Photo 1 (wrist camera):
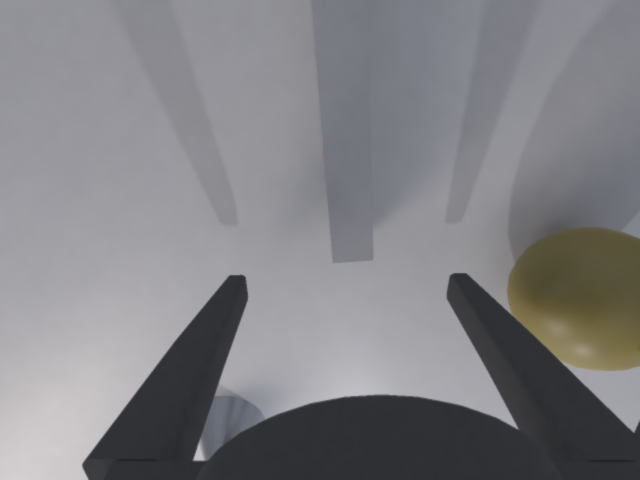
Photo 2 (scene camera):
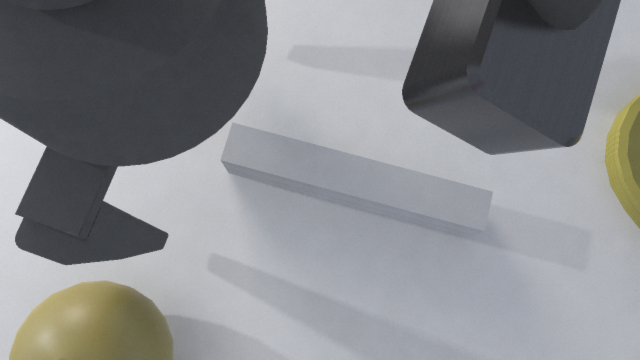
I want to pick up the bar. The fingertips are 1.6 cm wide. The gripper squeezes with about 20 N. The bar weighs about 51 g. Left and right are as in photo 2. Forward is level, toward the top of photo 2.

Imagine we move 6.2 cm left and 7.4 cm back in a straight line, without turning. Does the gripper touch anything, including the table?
Yes
